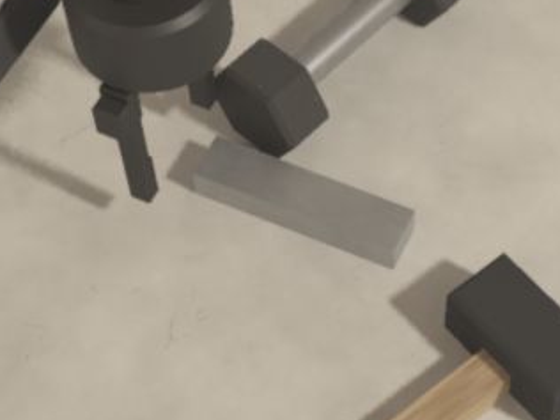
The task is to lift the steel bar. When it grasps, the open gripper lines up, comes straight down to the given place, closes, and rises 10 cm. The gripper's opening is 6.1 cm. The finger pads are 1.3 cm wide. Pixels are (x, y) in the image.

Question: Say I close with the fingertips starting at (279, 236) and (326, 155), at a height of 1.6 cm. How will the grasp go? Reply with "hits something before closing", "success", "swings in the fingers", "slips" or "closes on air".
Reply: success
